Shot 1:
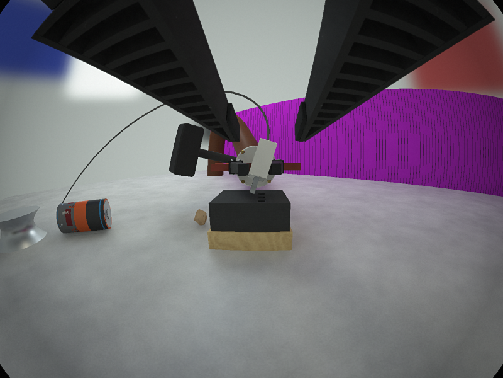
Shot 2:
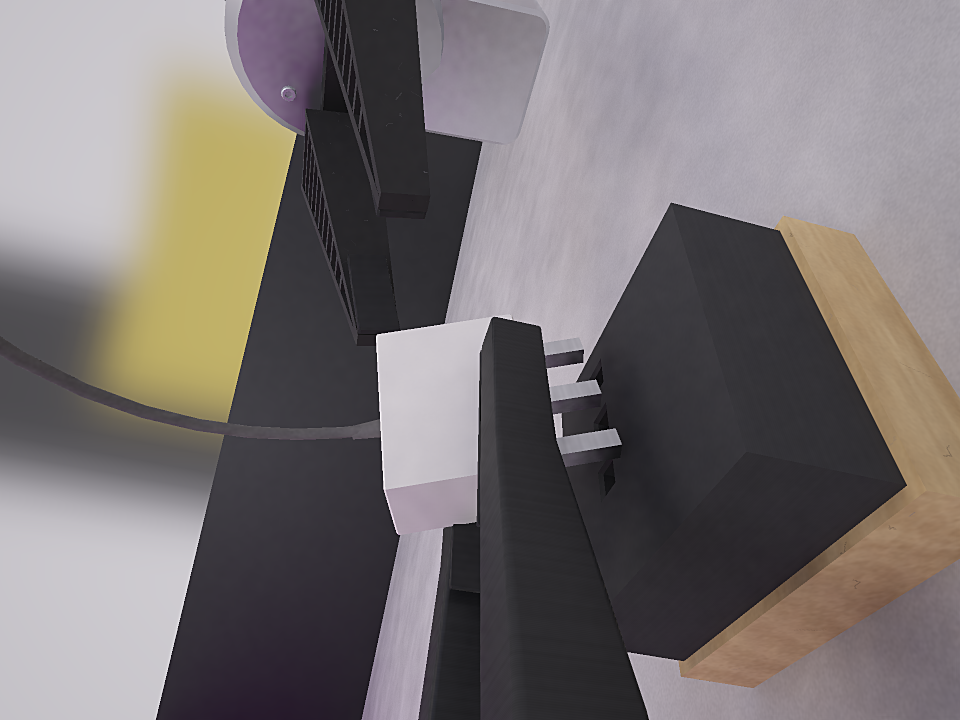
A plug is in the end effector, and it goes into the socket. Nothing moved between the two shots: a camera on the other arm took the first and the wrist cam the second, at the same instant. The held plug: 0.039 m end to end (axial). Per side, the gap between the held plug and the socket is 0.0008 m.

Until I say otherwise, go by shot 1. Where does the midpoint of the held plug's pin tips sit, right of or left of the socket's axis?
Left
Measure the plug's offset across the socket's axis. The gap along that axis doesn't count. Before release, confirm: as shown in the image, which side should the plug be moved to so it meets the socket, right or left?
Right
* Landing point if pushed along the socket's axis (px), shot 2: [616, 397]
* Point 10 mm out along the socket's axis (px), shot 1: [261, 184]
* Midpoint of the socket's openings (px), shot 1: [261, 197]
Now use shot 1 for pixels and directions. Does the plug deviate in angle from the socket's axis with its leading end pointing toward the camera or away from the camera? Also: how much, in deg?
Toward, 12 degrees
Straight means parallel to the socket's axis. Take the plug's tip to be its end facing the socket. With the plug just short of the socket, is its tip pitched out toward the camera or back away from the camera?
Out toward the camera
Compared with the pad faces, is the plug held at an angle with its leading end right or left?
Left
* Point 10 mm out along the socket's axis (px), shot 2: [551, 415]
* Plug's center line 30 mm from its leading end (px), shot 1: [262, 157]
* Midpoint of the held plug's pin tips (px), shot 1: [251, 193]
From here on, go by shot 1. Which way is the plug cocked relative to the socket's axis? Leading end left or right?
Left
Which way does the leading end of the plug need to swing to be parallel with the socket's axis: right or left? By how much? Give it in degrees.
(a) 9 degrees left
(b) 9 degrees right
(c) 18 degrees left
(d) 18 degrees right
d
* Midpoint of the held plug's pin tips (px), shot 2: [598, 393]
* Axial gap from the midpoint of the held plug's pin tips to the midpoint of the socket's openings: 4 mm
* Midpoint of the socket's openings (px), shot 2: [600, 425]
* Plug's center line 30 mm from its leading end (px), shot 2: [437, 419]
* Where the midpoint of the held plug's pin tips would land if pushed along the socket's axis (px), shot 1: [251, 197]
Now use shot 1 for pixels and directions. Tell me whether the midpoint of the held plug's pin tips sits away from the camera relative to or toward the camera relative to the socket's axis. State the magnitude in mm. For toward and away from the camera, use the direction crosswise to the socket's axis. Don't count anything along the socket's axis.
0 mm
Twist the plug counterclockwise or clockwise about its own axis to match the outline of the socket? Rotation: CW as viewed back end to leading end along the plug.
Clockwise
